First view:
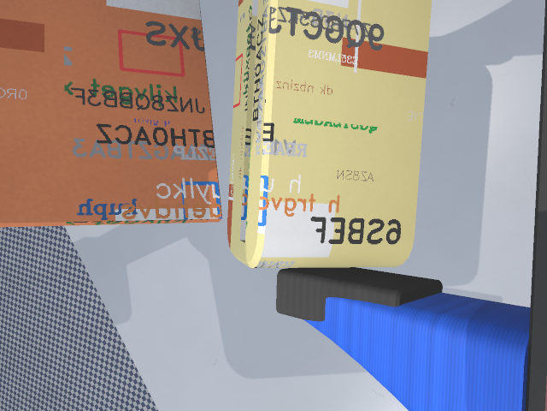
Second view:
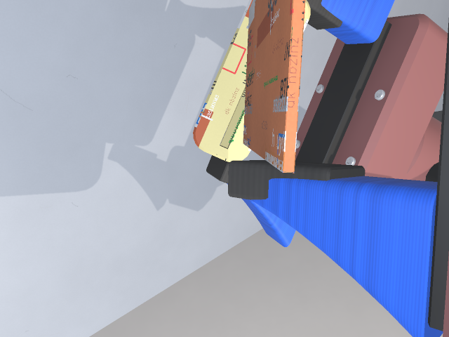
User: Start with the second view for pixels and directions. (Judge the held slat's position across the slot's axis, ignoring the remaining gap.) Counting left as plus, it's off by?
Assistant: 0.7 mm

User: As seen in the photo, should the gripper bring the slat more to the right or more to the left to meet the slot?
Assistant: It should bring it more to the right.

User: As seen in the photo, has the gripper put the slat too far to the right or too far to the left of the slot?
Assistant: It has put it too far to the left.

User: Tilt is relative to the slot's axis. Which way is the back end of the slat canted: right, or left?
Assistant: It's canted right.

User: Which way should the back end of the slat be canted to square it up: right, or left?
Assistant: It should be canted left.

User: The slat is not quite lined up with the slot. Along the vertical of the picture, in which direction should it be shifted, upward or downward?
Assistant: Downward

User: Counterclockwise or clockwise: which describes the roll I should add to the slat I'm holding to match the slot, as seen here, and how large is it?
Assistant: Clockwise, 22°.

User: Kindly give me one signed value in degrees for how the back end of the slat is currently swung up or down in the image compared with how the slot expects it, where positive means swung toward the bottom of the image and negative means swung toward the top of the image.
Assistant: +4°
